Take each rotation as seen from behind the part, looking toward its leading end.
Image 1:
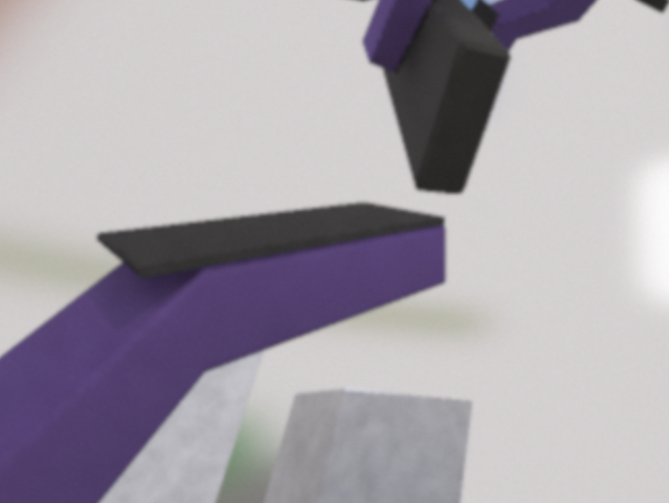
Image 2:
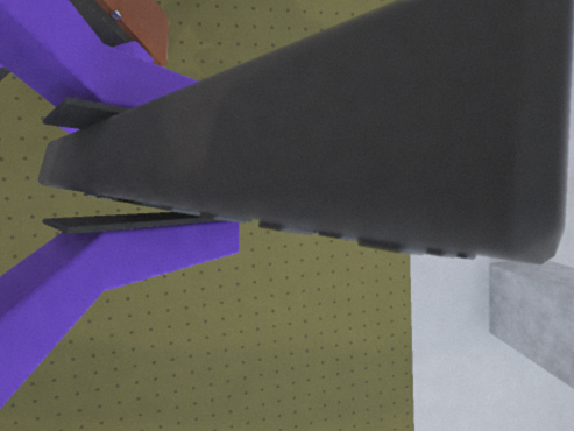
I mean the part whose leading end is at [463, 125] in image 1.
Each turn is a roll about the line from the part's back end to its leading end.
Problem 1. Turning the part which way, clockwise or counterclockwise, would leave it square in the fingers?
Counterclockwise
